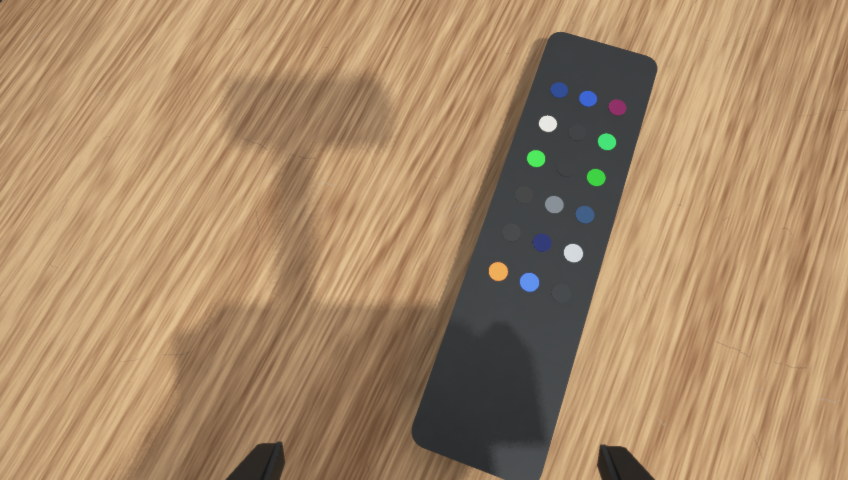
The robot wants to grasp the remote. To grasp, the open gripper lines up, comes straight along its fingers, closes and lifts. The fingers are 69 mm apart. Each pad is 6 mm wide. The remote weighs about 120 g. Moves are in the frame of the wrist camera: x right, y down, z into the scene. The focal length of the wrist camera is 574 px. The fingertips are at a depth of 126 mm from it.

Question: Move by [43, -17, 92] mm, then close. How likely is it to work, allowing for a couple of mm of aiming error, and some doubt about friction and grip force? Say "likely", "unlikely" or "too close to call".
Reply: unlikely

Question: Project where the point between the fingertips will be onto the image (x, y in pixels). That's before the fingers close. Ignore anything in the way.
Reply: [546, 317]

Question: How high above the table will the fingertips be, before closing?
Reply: 7 mm

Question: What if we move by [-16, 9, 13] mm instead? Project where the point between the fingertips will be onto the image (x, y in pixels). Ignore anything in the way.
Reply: [371, 468]

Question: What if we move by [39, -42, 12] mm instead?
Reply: [600, 258]
